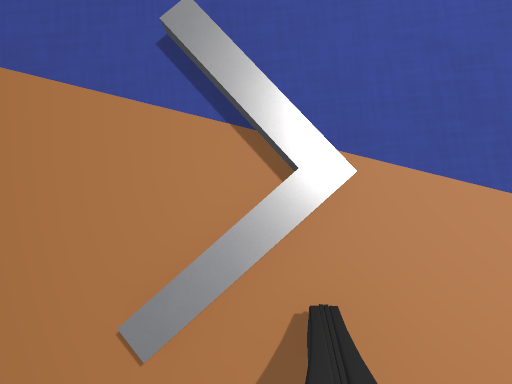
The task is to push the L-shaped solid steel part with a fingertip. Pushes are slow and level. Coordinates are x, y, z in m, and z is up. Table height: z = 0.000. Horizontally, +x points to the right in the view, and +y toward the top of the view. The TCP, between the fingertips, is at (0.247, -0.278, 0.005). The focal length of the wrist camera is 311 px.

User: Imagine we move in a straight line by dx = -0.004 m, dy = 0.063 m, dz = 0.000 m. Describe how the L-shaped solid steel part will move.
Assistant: It slides, and turns counterclockwise by about 15° (seen from above).

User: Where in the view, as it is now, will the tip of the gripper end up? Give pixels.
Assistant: (306, 159)

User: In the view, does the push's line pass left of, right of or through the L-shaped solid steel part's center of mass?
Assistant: Right of it

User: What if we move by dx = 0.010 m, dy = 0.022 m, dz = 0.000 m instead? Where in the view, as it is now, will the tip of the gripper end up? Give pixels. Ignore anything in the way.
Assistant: (345, 262)

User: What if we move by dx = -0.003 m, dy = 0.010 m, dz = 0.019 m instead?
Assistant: (320, 305)
